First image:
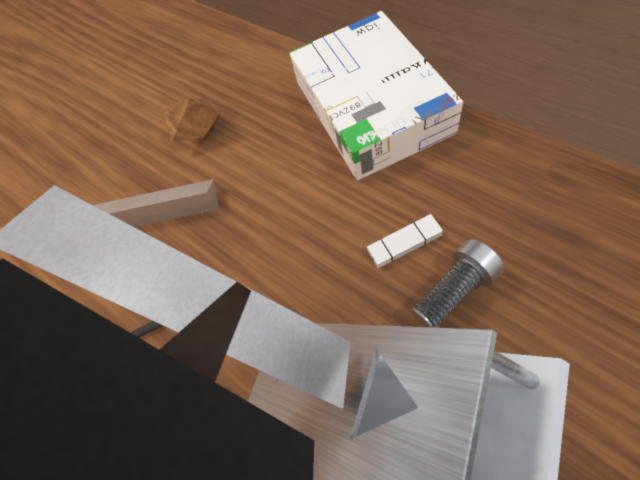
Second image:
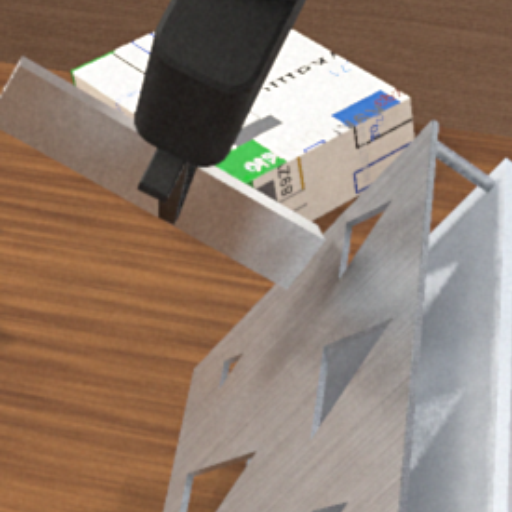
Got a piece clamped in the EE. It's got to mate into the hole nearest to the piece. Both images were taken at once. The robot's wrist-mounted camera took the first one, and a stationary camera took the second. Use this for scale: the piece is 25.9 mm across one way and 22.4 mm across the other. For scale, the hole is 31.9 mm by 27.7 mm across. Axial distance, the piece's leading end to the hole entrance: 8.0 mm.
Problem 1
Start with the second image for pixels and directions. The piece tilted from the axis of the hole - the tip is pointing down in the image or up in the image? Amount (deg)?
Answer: Up, 3°
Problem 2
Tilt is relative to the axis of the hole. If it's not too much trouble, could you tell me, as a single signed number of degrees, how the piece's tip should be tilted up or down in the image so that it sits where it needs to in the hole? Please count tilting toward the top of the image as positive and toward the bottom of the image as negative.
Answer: -3°
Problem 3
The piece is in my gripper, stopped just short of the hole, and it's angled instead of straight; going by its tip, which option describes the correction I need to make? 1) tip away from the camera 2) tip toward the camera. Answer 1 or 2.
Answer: 1
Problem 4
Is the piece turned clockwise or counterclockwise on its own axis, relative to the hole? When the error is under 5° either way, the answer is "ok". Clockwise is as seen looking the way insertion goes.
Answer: Clockwise
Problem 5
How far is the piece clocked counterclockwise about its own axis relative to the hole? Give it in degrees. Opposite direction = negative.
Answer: -32
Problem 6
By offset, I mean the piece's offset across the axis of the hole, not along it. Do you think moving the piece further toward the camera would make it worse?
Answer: No
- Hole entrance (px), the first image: (379, 396)
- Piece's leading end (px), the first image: (334, 380)
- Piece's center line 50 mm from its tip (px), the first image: (210, 320)
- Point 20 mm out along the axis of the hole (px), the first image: (332, 377)
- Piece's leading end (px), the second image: (309, 251)
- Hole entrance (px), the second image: (358, 234)
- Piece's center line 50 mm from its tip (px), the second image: (176, 176)
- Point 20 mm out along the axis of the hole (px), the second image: (309, 202)
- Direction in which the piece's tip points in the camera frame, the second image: [0.81, 0.46, 0.35]
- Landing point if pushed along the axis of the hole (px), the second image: (329, 264)
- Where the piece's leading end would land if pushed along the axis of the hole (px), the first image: (351, 387)
